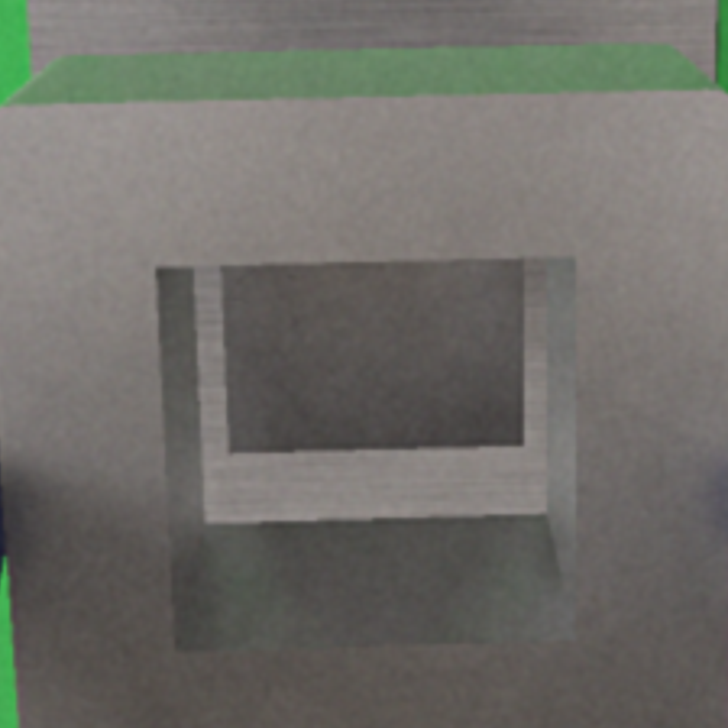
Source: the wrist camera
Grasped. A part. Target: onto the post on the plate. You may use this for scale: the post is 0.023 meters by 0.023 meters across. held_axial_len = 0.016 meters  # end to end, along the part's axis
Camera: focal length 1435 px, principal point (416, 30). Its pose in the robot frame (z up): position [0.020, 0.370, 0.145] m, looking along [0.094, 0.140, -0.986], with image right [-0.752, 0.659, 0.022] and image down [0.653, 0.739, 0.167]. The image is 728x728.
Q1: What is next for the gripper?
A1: It's lined up and straight, so push it straight on.
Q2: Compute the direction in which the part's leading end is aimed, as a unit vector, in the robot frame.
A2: [0.00, 0.00, -1.00]
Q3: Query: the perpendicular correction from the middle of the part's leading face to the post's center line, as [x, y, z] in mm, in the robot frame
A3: [-0.2, -0.3, 0.0]
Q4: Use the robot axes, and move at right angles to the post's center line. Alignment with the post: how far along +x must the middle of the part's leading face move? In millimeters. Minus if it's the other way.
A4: 0
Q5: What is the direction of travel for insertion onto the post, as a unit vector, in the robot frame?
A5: [0.00, 0.00, -1.00]
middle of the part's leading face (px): (372, 356)
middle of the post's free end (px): (373, 308)
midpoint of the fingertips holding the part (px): (371, 349)
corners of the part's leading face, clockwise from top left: (38, 55), (689, 41), (680, 633), (75, 652)
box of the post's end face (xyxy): [216, 159, 524, 453]
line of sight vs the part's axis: 22.4°
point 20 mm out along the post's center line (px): (371, 423)
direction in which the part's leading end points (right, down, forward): [-0.03, -0.17, 0.99]
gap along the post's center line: 8 mm
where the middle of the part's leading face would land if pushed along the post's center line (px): (373, 313)
